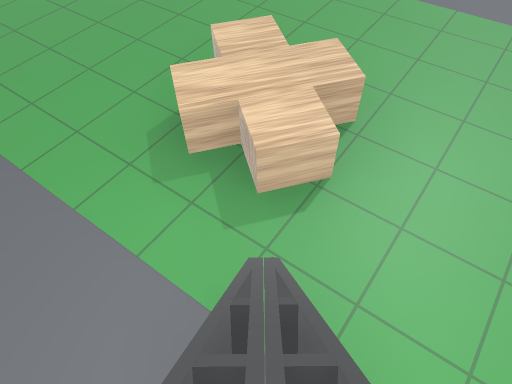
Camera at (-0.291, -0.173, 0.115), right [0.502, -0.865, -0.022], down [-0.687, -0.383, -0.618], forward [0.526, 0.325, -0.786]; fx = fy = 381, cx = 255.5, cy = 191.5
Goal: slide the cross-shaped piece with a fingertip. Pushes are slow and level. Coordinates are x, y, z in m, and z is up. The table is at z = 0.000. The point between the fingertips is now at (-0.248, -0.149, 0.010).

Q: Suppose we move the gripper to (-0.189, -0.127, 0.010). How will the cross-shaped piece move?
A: It slides, and turns counterclockwise by about 5° (seen from above).
